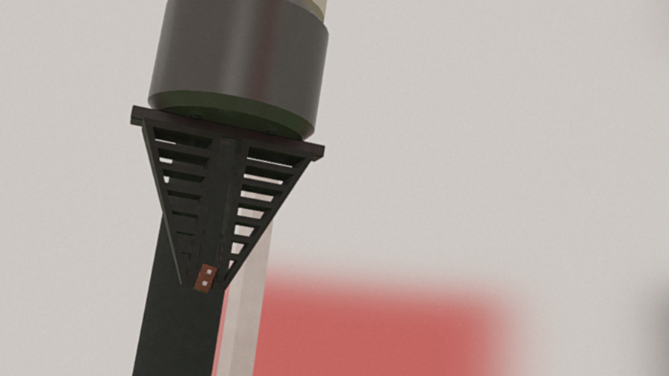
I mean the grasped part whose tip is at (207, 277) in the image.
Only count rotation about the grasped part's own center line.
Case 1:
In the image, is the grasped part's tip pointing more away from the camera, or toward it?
toward

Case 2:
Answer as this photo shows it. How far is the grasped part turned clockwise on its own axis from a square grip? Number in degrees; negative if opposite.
11

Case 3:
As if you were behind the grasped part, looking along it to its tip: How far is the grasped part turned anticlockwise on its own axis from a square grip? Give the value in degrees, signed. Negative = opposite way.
11
